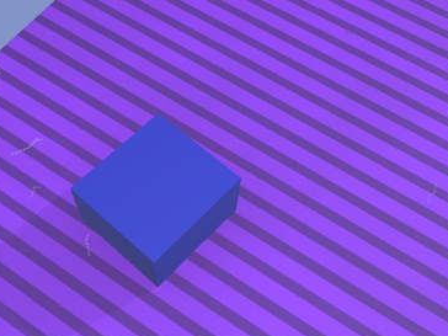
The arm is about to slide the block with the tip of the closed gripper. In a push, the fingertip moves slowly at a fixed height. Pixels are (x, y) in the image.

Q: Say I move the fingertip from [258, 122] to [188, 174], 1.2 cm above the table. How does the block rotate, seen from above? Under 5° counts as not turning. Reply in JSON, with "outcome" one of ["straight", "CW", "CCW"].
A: {"outcome": "straight"}
